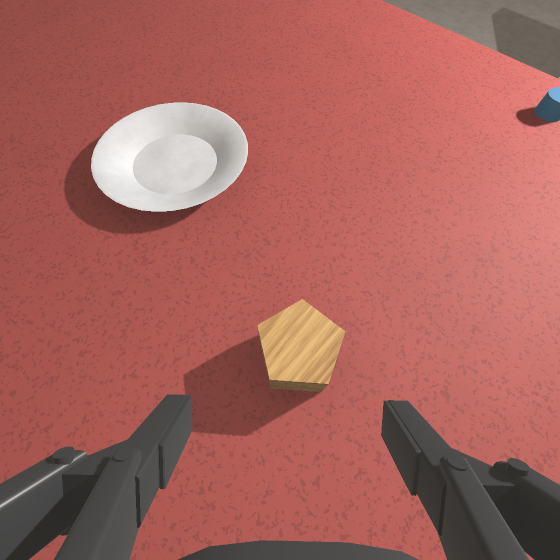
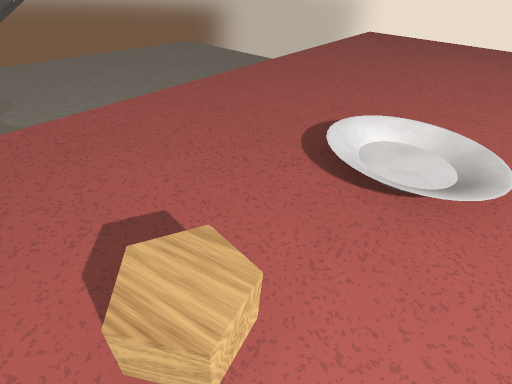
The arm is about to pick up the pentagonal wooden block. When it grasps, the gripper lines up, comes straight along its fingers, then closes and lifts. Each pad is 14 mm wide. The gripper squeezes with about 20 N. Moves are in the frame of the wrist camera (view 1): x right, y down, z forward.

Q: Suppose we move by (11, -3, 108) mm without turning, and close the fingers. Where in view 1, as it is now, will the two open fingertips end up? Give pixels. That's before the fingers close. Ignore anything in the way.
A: (249, 344) and (348, 347)

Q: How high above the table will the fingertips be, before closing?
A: 23 mm

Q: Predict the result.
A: It's held firmly, and lifts cleanly.

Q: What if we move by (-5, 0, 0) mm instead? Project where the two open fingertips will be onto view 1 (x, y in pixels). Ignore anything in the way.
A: (179, 412) and (368, 417)

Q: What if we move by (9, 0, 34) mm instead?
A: (231, 383) and (378, 387)

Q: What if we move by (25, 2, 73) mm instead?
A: (267, 366) and (384, 369)

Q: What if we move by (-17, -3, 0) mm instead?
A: (146, 403) and (335, 408)

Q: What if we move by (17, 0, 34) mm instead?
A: (246, 383) and (393, 386)

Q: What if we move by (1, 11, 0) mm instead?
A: (193, 442) and (383, 447)

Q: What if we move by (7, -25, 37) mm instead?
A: (226, 329) and (371, 332)

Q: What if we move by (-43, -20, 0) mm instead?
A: (74, 358) and (264, 363)
